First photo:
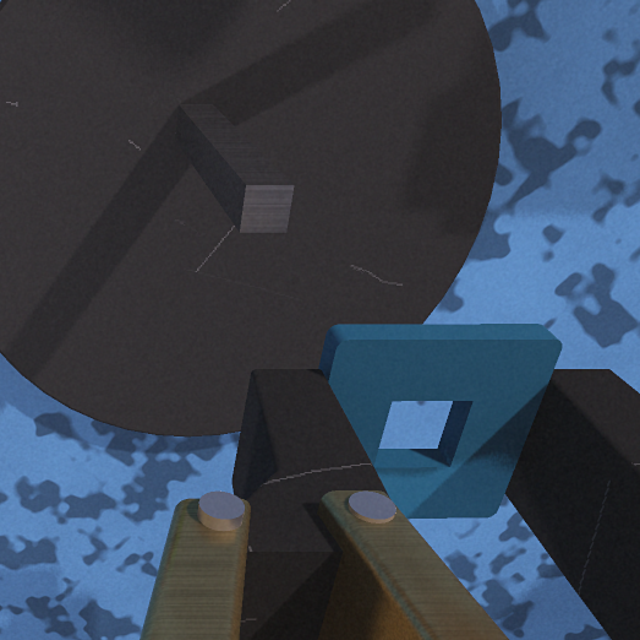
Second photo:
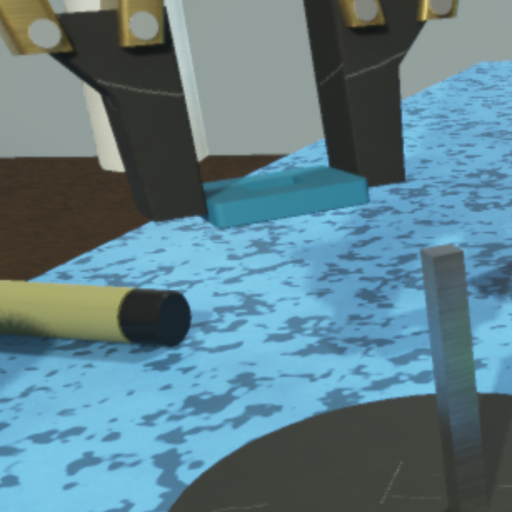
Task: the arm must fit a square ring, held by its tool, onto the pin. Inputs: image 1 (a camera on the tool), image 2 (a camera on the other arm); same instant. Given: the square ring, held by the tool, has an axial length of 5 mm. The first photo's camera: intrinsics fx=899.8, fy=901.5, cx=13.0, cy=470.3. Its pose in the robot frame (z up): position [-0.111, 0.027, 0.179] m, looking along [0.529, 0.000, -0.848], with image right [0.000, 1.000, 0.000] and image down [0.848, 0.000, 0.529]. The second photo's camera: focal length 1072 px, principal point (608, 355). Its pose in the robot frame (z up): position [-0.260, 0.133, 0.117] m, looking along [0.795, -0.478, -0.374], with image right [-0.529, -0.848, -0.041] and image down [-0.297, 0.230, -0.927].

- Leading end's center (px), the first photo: (409, 416)
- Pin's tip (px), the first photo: (266, 209)
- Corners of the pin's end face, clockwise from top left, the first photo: (246, 184), (294, 184), (286, 232), (239, 232)
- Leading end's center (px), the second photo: (277, 206)
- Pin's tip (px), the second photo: (441, 249)
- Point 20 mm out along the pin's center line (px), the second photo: (430, 143)
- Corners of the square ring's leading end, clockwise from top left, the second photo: (186, 209), (325, 186), (372, 203), (218, 230)
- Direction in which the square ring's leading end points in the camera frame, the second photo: [0.08, 0.94, 0.33]
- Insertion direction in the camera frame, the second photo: [0.04, 0.93, 0.37]
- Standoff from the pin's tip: 6.9 mm
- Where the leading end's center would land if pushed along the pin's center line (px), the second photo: (282, 240)
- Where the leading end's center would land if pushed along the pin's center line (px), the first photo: (391, 394)
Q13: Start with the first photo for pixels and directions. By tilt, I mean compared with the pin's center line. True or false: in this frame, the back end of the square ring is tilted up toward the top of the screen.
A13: False
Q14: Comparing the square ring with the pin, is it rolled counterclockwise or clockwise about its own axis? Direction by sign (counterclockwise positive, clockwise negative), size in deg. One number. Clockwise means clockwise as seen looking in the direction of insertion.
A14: 0.0
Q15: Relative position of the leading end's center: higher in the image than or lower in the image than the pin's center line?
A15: Lower
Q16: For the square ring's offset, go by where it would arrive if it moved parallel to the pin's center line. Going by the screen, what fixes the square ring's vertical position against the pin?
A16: Bring it higher
